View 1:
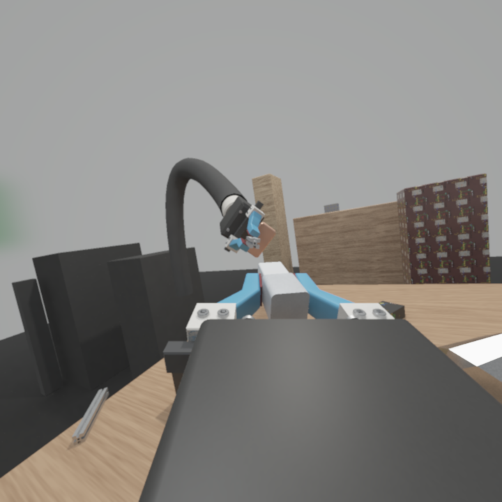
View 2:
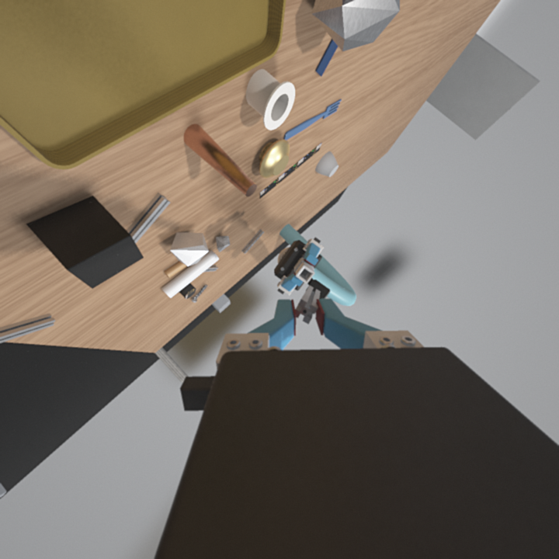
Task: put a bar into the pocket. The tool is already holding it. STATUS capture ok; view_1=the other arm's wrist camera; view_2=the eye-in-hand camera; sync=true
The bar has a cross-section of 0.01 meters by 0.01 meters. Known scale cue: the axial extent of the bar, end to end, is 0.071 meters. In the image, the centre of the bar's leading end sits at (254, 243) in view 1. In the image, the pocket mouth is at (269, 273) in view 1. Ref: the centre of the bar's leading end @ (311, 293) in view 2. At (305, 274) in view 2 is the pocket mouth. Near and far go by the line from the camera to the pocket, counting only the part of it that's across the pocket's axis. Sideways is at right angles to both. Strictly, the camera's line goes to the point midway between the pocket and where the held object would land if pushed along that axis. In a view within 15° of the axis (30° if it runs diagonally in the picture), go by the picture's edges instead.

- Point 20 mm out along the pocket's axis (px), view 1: (263, 262)
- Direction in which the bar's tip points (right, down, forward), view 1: [0.08, 0.10, -0.99]
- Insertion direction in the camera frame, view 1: [0.15, 0.32, -0.94]
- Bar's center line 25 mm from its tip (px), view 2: (310, 298)
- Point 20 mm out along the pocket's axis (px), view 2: (306, 279)
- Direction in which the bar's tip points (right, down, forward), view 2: [0.19, -0.08, 0.98]
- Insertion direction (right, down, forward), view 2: [0.05, -0.26, 0.96]
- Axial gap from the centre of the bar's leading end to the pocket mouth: 71 mm
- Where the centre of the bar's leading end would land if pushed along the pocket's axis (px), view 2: (306, 273)
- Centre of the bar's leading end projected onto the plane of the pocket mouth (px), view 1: (271, 272)
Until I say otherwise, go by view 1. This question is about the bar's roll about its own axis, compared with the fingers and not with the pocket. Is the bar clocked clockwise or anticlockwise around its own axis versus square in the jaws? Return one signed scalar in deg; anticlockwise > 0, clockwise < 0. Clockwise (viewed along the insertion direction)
-29.1
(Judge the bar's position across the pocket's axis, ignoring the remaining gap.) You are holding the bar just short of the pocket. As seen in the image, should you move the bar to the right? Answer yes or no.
No
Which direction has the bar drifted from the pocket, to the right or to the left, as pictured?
It has drifted to the right.
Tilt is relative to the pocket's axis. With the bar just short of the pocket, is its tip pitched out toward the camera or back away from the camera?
Out toward the camera
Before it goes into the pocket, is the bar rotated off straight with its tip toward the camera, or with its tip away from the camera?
It's rotated with its tip toward the camera.
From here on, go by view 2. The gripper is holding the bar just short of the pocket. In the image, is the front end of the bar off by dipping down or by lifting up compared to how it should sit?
down
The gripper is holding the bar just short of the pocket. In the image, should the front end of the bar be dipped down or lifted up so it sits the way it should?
up
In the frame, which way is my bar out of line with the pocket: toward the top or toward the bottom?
top
